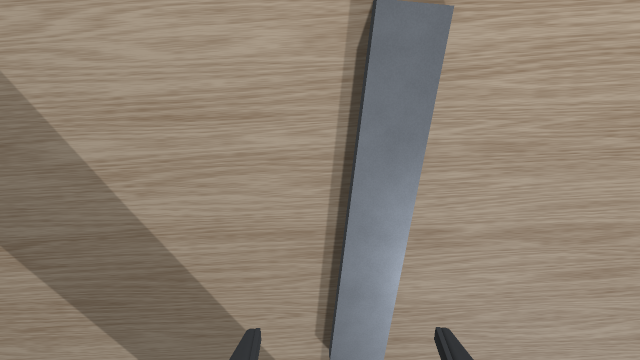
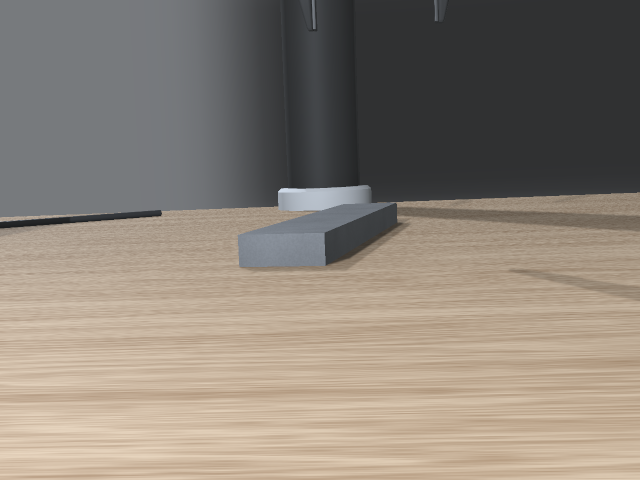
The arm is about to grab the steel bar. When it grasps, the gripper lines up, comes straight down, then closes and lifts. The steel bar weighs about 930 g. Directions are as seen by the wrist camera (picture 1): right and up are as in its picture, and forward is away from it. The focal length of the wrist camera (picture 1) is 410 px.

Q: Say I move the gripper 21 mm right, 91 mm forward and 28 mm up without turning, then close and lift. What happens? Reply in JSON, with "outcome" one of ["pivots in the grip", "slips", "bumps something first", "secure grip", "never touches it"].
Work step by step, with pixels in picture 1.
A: Open fingertips: (319, 226) and (426, 225)
Their height above the table: 17 mm
Way in: clear.
Between the pads: nothing. They close 4 mm short of it.
Answer: {"outcome": "never touches it"}

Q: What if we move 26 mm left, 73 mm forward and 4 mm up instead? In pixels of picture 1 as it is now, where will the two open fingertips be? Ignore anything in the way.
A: (232, 275) and (348, 274)

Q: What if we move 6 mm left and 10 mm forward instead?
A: (250, 324) and (412, 323)

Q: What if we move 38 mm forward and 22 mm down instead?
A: (273, 350) and (410, 349)

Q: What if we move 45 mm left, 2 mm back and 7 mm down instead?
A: (133, 354) and (309, 353)

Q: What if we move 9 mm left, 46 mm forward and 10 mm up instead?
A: (256, 275) and (388, 274)

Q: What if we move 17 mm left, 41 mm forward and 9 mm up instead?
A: (236, 279) and (371, 278)

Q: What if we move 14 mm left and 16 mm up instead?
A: (223, 289) and (396, 289)
